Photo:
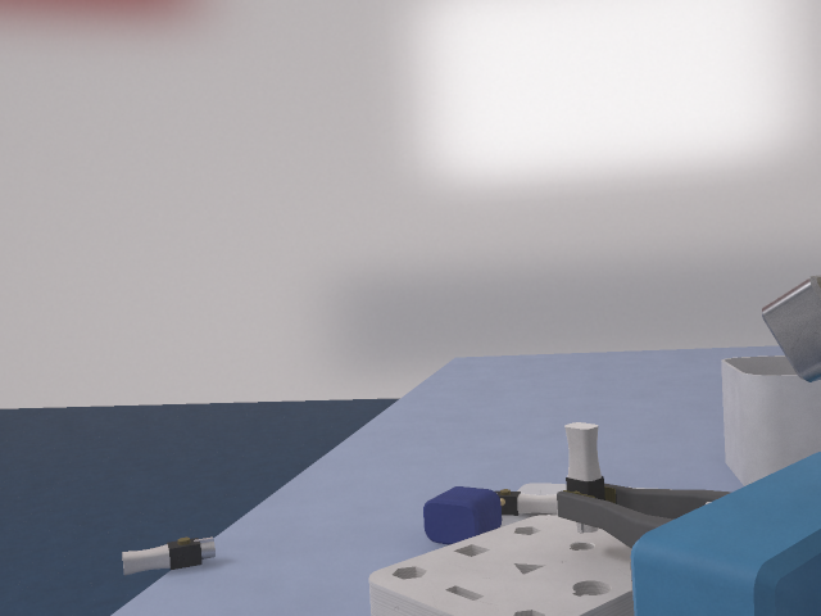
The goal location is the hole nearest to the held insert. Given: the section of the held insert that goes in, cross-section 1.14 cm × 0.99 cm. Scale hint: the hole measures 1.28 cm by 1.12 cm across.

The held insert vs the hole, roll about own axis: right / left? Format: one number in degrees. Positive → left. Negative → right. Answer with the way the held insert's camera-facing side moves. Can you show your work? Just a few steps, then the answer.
Across its tip, its midline runs from [580, 527] to [595, 531]
Matched to the hole, that would run from [580, 527] to [595, 531]
So it's rolled about 0°
Final answer: 0
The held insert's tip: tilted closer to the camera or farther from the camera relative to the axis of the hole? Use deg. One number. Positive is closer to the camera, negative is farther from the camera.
-2
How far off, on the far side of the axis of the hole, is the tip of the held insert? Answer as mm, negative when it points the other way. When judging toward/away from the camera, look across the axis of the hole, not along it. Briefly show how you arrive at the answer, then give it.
Tip at [588, 529], hole at [582, 545]
Gap along the axis ≈ 10.2 mm
Pushed straight in, it lands at [589, 550]
Its miss has a component of 4.7 px closer to the camera
Scale that way ≈ 0.69 px/mm
Offset = 4.7 / 0.69 = 6.8 mm
Final answer: -6.8
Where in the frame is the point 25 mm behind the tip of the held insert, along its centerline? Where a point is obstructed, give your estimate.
[584, 478]
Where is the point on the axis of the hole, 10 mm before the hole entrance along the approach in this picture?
[581, 525]
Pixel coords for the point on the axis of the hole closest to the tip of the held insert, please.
[581, 525]
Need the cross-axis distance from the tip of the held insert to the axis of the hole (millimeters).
7.4
